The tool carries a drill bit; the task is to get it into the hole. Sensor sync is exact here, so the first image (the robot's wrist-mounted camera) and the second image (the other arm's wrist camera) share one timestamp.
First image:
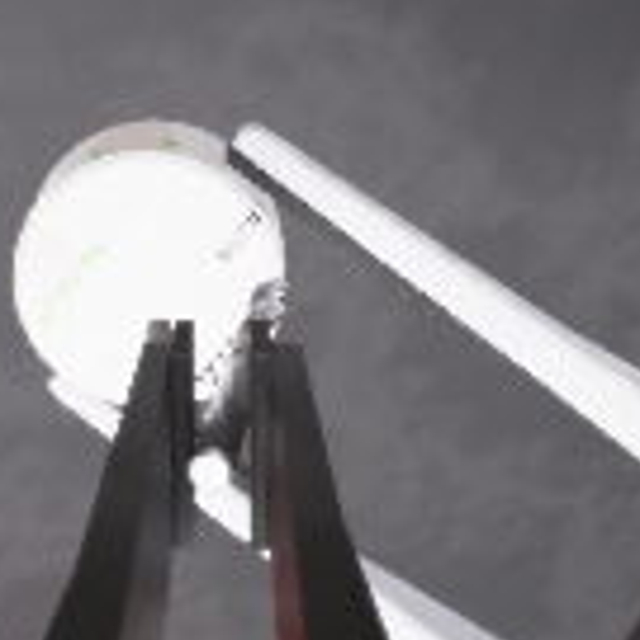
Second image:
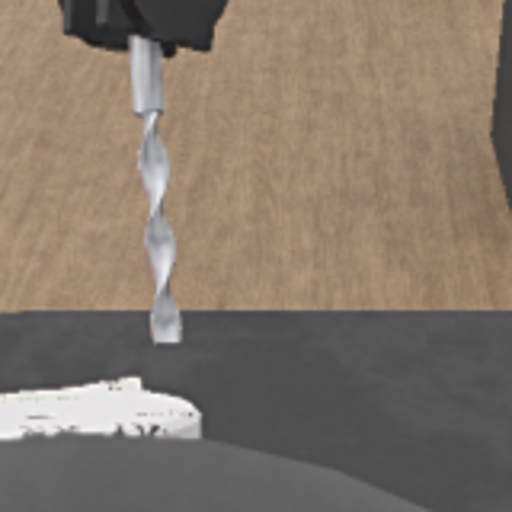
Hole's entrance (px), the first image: x=160, y=333
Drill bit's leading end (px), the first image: x=270, y=285
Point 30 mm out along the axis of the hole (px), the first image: x=148, y=418
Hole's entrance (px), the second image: x=40, y=415
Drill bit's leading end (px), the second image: x=167, y=342
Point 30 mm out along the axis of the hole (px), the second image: x=35, y=216
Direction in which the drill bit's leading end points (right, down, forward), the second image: [0.08, 1.00, 0.04]
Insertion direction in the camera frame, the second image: [0.02, 0.99, 0.16]
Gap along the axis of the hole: 12 mm
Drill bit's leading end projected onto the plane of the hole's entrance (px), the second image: x=167, y=420
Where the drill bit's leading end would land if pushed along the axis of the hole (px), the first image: x=268, y=259
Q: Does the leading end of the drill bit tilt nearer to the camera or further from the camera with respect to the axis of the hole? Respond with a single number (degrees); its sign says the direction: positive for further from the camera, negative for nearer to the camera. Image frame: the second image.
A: -6
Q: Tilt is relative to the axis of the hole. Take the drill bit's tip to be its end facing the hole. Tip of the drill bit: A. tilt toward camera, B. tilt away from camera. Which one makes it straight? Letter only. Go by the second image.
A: B
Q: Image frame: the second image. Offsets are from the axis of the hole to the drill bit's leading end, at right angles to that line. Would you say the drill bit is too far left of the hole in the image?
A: No
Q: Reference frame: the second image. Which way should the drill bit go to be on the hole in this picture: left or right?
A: left
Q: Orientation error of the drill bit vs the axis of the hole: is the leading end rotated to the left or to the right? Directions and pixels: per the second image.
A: Right
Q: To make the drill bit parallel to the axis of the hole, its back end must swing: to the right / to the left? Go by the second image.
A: Right
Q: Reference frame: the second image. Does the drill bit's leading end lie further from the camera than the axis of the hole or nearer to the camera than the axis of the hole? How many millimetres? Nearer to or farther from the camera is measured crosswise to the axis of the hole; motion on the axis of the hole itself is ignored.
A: 5 mm nearer
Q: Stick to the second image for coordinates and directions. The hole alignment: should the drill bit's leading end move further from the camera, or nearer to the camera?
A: Further
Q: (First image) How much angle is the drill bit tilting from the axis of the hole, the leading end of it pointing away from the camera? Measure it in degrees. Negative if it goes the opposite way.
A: 1
